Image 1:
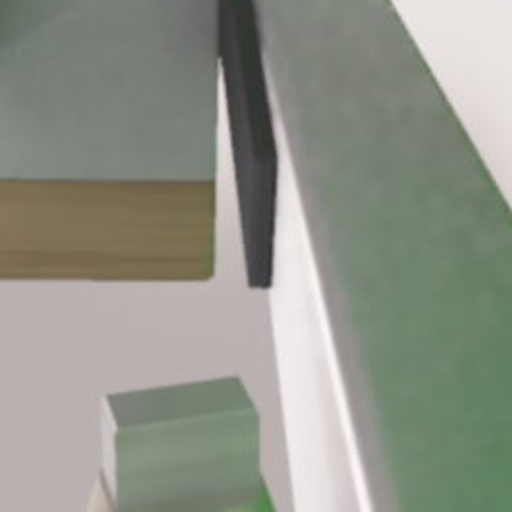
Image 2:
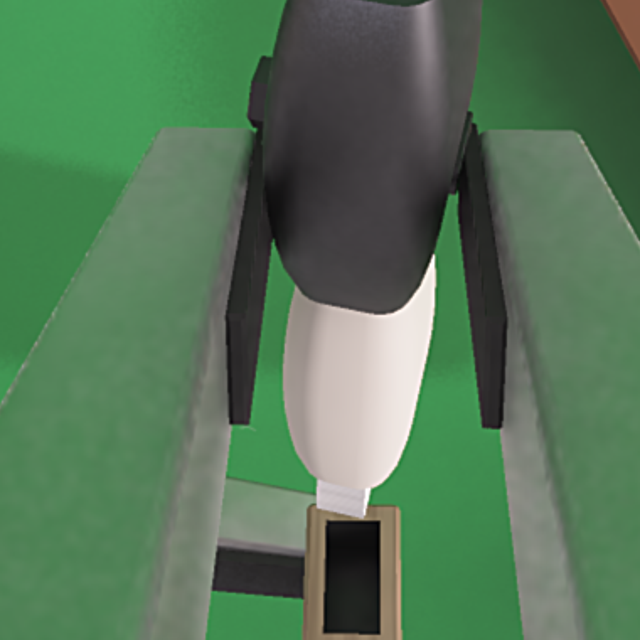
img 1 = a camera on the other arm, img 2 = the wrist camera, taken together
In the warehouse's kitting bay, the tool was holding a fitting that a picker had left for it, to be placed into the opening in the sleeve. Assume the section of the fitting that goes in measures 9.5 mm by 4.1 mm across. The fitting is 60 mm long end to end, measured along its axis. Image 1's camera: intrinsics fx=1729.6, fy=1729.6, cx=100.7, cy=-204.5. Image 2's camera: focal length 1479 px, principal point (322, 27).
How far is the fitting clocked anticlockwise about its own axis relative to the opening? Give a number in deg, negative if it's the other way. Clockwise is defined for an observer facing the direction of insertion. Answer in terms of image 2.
-12

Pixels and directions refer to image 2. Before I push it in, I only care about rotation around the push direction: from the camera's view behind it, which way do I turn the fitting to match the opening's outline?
Counterclockwise

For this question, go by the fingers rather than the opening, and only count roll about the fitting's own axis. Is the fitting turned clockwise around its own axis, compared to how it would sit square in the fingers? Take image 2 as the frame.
Yes

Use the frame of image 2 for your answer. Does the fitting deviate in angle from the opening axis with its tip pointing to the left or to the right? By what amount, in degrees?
Left, 2°

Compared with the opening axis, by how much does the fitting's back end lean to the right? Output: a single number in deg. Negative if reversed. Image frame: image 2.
2

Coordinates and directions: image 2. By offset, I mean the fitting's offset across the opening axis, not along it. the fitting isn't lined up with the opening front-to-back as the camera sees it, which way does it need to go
forward, toward the camera

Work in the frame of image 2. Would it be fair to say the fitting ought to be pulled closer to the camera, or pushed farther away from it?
pulled

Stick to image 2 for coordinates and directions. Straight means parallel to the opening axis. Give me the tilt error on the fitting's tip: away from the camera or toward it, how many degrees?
Toward the camera, 2°

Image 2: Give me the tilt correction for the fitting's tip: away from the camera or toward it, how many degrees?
Away from the camera, 2°

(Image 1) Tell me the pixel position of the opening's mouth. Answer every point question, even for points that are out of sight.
(100, 252)

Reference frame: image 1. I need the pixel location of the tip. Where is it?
(179, 401)

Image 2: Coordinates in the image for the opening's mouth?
(352, 575)

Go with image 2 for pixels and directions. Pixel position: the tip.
(351, 466)

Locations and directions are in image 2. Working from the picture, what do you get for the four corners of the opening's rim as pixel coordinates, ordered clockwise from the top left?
(325, 519), (380, 520), (380, 634), (322, 633)

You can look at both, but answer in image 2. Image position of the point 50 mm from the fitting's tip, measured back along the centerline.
(377, 51)

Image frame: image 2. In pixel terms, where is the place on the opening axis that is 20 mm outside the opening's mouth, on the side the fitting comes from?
(351, 465)

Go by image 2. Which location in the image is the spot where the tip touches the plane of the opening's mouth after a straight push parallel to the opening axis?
(352, 521)

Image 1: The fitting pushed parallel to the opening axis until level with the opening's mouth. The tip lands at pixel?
(181, 253)

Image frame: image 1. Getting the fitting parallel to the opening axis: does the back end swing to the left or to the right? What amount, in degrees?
Left, 2°

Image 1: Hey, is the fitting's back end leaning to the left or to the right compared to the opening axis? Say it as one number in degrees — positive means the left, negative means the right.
-2
